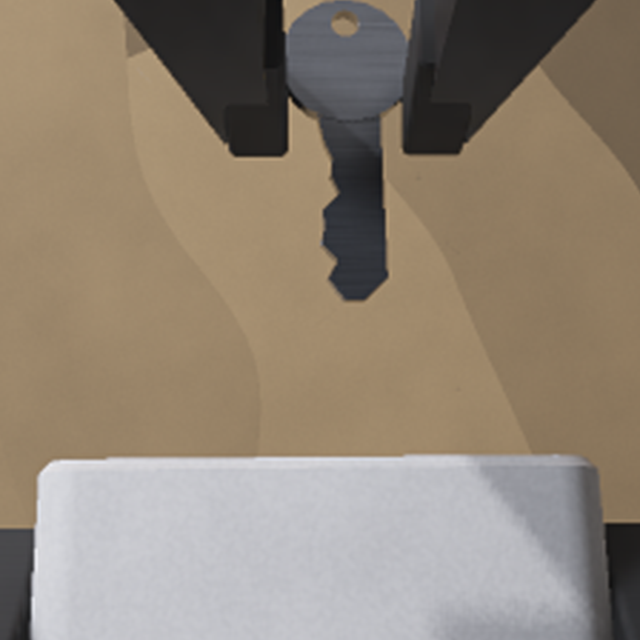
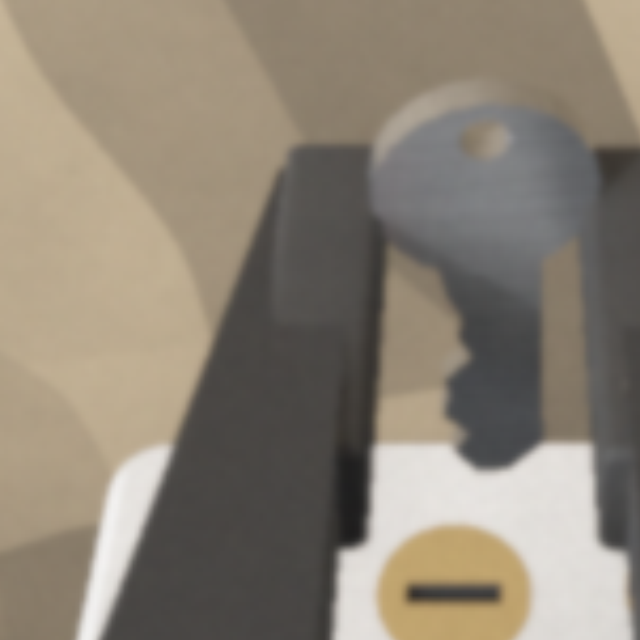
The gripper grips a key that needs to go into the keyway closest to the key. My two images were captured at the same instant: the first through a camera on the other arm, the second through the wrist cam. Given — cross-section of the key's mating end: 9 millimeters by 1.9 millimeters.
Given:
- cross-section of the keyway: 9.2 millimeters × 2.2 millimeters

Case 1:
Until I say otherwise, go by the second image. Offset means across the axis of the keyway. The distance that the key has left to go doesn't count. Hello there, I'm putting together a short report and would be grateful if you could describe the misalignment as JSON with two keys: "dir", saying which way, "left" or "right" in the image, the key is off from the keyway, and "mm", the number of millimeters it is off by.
{"dir": "right", "mm": 4}
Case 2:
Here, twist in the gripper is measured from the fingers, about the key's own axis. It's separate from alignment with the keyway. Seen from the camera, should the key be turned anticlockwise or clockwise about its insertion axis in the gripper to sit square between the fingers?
Clockwise
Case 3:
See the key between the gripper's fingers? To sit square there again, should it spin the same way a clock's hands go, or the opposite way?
It should spin the same way as a clock's hands, by 6°.
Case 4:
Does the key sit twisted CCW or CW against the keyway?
It sits twisted 6° CCW.
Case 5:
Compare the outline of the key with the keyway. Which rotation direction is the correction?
Clockwise
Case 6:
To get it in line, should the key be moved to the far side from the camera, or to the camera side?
To the far side from the camera, 3 mm.
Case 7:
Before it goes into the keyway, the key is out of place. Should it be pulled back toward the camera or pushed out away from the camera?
Pushed out
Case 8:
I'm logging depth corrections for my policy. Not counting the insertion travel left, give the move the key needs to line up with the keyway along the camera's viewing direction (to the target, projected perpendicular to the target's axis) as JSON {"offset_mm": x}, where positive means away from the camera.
{"offset_mm": 3}
